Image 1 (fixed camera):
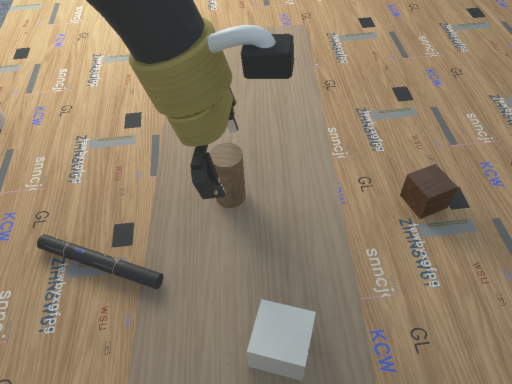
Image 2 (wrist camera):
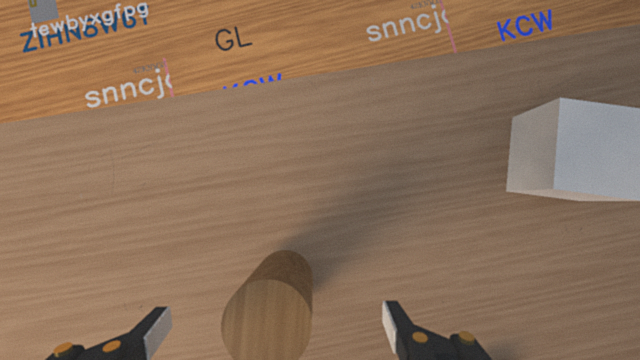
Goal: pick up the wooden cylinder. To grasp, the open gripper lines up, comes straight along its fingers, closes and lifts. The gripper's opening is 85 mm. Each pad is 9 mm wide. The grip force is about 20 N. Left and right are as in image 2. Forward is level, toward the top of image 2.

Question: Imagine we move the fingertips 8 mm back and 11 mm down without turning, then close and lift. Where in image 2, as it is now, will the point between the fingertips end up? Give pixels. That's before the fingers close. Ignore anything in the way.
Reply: (281, 322)

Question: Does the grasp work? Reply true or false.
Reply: true

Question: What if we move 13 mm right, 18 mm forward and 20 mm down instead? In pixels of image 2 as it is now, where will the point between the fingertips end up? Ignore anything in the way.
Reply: (310, 258)

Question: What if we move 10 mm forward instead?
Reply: (278, 289)
